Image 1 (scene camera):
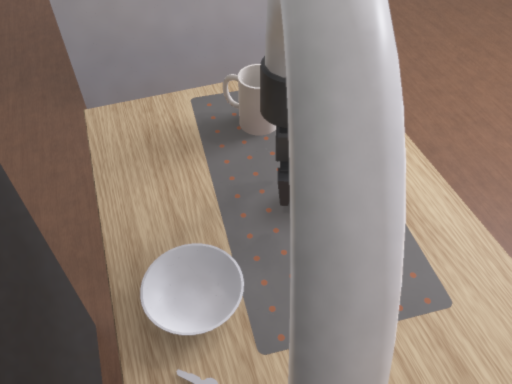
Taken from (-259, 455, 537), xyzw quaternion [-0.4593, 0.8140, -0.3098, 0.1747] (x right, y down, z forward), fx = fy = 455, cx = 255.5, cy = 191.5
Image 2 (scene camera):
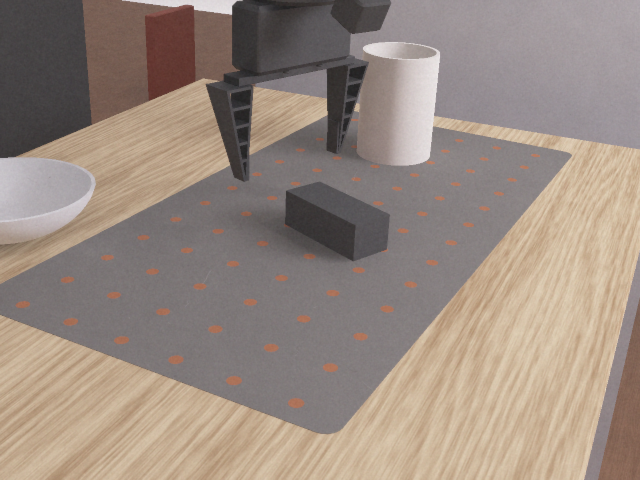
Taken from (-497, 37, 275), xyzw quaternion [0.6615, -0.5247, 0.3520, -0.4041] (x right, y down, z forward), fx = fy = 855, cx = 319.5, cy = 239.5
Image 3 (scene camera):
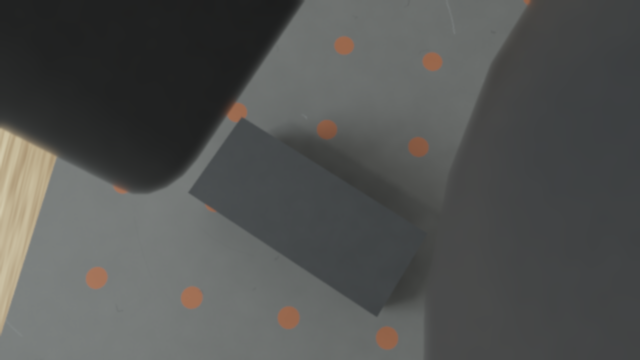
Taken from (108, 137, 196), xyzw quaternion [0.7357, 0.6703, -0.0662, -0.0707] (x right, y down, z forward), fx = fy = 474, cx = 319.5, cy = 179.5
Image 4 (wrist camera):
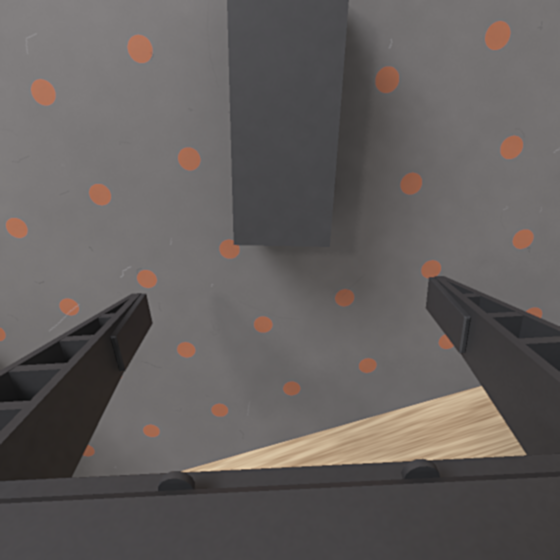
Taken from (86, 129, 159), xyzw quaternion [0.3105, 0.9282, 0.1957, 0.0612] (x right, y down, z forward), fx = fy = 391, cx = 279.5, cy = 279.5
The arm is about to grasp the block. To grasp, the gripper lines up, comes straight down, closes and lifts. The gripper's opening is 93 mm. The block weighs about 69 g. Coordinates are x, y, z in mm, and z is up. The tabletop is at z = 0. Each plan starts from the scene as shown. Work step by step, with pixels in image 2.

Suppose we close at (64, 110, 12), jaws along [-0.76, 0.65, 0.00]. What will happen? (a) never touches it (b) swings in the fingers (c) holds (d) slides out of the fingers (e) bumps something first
Open fingertips: (312, 253) and (409, 224)
Their height above the table: 12 mm
Way in: clear.
The fingers overlap it by 17 mm from their tips.
Width at the pads: 33 mm
Once gripped, the pads press on it head-on.
Weight: about 69 g
Center of mass: (335, 219), 33 mm horizontally from the middle of where it's gripped
The pads can hold that.
Answer: c

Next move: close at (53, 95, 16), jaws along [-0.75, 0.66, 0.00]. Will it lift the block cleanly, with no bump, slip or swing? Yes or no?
Open fingertips: (329, 257) and (428, 227)
Their height above the table: 16 mm
Way in: clear.
Between the pads: nothing. They close 5 mm to the side of it.
Answer: No

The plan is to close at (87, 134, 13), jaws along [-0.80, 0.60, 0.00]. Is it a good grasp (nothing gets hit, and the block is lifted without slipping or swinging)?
Open fingertips: (288, 236) and (379, 207)
Their height above the table: 13 mm
Way in: clear.
The fingers overlap it by 16 mm from their tips.
Width at the pads: 33 mm
Once gripped, the pads press on it head-on.
Weight: about 69 g
Center of mass: (335, 219), 1 mm horizontally from the middle of where it's gripped
The pads can hold that.
Answer: Yes.

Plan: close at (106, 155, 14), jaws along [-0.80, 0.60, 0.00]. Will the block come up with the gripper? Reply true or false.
Open fingertips: (267, 221) and (356, 193)
Their height above the table: 14 mm
Way in: clear.
The fingers overlap it by 14 mm from their tips.
Width at the pads: 33 mm
Once gripped, the pads press on it head-on.
Weight: about 69 g
Center of mass: (335, 219), 29 mm horizontally from the middle of where it's gripped
The pads can hold that.
Answer: true

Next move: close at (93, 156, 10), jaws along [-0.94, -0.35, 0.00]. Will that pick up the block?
Open fingertips: (300, 194) and (317, 243)
Their height above the table: 10 mm
Way in: clear.
The fingers overlap it by 18 mm from their tips.
They meet a corner or a slope.
That's too steep for friction to hold.
Answer: No

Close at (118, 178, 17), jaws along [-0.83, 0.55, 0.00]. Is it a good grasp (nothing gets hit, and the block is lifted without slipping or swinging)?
Open fingertips: (244, 208) and (329, 180)
Their height above the table: 17 mm
Way in: clear.
Between the pads: nothing. They close 8 mm to the side of it.
Answer: No
